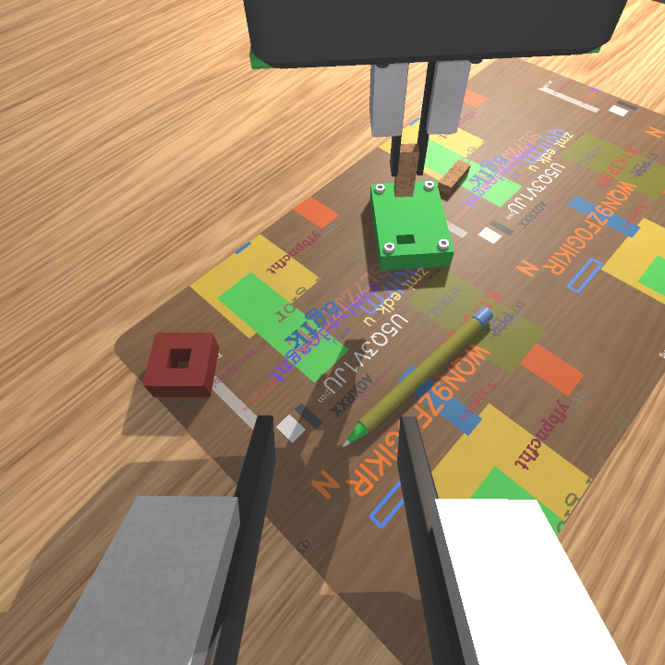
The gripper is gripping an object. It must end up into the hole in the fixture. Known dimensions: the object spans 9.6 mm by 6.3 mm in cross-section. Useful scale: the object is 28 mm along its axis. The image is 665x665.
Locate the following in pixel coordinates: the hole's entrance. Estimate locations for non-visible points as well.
(405, 239)
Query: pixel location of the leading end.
(403, 192)
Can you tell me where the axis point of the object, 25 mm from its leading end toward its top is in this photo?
(408, 152)
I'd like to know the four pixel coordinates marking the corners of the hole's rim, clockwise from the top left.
(395, 235), (413, 234), (415, 243), (397, 244)
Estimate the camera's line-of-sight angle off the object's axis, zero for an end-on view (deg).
49 deg
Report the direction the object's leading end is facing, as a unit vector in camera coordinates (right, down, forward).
[0.03, 0.53, 0.85]
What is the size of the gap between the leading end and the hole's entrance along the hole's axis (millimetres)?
35.7 mm
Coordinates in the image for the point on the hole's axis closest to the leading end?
(412, 192)
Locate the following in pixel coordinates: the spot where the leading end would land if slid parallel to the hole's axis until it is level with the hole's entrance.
(397, 239)
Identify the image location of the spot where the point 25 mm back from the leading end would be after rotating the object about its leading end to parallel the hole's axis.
(408, 152)
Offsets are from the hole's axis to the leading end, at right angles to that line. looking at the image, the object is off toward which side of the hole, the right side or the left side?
the left side
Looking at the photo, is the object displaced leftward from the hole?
Yes
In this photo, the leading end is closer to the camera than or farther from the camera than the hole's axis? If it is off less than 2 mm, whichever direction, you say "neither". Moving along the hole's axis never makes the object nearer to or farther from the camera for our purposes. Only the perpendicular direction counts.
neither
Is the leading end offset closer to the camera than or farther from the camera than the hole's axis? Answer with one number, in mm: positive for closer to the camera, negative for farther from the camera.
+1.0
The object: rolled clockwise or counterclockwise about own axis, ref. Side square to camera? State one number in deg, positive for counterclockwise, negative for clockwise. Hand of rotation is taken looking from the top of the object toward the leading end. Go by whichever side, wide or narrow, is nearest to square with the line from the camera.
+10
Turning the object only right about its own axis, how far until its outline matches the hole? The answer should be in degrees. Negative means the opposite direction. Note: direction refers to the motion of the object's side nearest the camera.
+2
